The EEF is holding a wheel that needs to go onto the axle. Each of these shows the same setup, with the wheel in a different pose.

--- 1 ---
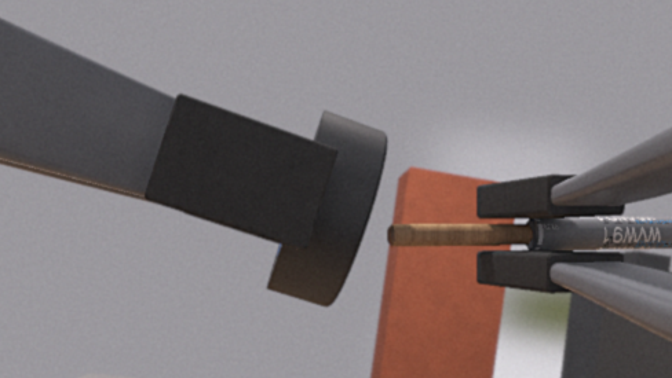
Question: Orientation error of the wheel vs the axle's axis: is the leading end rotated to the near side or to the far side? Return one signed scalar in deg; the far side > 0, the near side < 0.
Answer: -4

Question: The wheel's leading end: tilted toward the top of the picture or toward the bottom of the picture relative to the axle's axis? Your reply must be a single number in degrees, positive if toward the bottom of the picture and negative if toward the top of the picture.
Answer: 19

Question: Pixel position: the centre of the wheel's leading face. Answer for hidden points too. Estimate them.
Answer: (356, 221)

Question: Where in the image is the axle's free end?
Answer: (388, 235)

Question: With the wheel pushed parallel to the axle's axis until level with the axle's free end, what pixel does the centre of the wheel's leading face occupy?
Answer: (388, 221)

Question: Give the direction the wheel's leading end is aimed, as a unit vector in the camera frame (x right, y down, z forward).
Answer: [0.94, 0.30, 0.18]

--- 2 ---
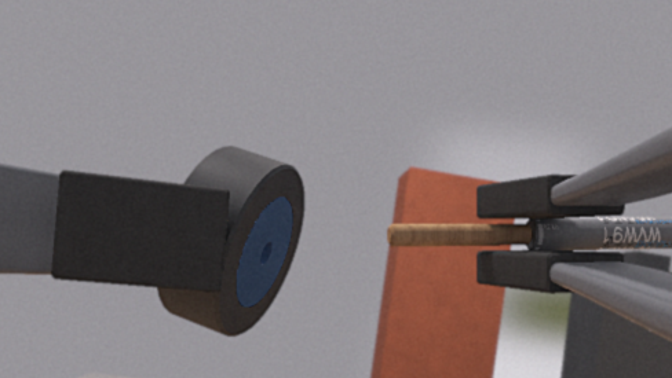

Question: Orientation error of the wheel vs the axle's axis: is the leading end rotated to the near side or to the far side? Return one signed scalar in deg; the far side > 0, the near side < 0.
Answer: -26

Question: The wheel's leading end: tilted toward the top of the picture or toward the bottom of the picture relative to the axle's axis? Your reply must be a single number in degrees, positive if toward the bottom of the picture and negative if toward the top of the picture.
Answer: 19

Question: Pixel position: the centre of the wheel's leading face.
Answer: (266, 253)

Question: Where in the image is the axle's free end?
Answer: (388, 235)

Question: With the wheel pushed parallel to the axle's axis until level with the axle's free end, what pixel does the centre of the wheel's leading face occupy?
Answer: (382, 251)

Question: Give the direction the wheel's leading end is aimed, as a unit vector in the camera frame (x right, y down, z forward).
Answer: [0.92, 0.33, -0.19]

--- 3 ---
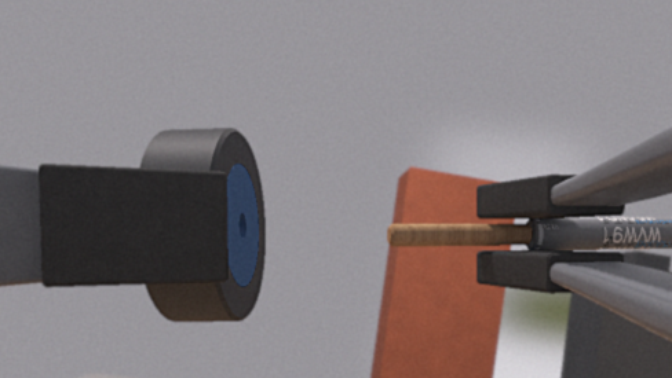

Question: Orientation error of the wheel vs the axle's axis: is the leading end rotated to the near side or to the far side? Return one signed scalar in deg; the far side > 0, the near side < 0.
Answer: -18

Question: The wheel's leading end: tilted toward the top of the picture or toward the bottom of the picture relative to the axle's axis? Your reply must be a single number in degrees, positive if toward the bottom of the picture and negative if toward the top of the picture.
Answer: -1

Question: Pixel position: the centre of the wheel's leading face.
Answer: (242, 225)

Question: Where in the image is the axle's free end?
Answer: (388, 235)

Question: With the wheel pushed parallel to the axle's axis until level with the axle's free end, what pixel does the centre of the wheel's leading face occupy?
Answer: (389, 225)

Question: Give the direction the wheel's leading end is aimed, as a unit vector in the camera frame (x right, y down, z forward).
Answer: [1.00, -0.01, -0.08]

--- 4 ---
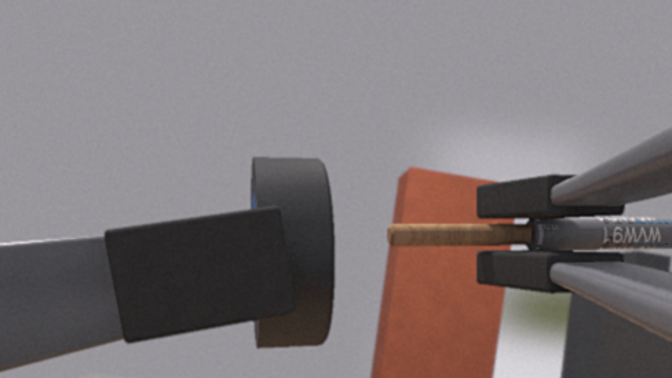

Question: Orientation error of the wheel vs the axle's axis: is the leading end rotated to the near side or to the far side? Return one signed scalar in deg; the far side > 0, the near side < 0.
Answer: 0

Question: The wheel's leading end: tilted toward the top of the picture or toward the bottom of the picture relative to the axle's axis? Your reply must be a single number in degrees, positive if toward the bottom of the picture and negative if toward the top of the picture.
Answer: 0

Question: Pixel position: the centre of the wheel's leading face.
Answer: (320, 252)

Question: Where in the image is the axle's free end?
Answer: (388, 235)

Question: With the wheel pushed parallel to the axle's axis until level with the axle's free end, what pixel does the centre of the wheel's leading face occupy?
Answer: (389, 251)

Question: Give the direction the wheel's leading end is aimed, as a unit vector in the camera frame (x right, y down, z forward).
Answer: [0.97, -0.02, 0.23]

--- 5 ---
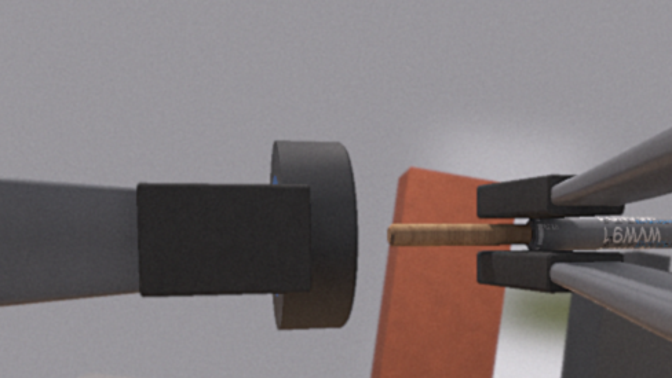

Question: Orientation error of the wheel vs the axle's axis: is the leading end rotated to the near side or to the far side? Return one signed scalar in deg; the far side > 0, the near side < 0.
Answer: 0

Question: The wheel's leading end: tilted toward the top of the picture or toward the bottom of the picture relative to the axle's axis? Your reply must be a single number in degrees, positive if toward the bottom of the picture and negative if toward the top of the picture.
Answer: 0

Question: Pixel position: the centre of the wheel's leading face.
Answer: (340, 235)

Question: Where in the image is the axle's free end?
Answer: (388, 235)

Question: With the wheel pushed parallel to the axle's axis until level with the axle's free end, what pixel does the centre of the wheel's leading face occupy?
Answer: (388, 235)

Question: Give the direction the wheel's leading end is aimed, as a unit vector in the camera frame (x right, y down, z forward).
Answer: [0.97, -0.02, 0.23]

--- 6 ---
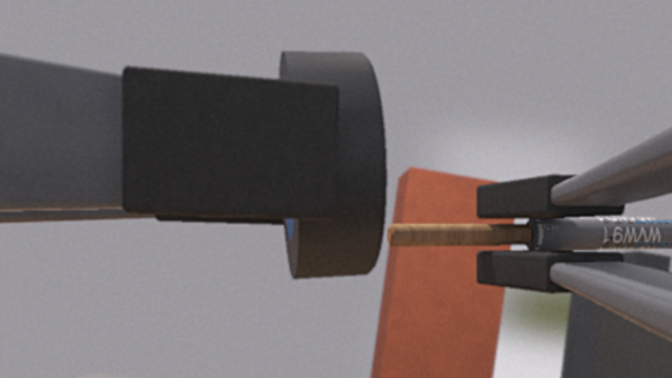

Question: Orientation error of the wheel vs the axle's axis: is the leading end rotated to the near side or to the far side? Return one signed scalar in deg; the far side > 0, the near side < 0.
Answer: -1

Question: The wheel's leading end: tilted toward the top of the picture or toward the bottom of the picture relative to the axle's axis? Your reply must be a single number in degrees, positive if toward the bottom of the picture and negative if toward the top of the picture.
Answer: -2

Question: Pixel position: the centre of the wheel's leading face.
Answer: (363, 166)

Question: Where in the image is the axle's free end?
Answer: (388, 235)

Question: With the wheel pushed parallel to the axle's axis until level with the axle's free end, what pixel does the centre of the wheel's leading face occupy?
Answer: (416, 167)

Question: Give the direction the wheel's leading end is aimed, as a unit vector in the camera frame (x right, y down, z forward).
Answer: [0.98, -0.06, 0.21]

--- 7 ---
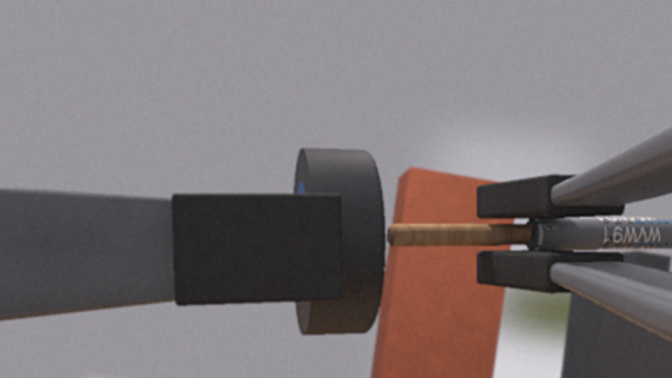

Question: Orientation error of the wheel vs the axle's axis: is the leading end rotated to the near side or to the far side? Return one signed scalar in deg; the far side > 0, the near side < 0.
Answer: 0

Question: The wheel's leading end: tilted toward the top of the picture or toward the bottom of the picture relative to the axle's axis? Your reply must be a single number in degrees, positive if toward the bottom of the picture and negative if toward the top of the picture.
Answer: 1

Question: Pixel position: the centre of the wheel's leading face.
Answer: (364, 242)

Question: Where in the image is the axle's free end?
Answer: (388, 235)

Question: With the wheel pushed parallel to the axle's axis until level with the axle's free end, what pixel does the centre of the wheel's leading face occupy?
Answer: (388, 242)

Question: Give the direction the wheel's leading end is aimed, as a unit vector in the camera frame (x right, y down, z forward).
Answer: [0.97, -0.01, 0.23]

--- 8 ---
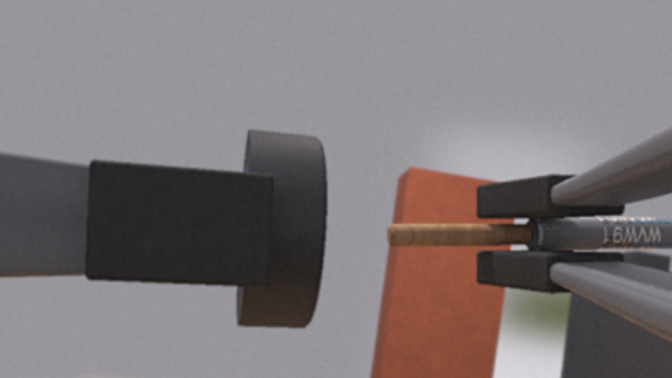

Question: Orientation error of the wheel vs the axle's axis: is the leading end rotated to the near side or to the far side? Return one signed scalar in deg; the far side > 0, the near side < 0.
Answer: 1

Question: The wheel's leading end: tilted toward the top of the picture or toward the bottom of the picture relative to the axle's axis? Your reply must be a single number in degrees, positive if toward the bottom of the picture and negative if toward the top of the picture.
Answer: 4

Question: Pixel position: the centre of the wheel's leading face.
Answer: (310, 233)

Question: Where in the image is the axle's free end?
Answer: (388, 235)

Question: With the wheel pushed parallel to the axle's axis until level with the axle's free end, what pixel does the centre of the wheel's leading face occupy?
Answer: (392, 232)

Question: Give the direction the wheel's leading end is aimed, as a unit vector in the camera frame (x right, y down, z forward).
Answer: [0.97, 0.05, 0.25]
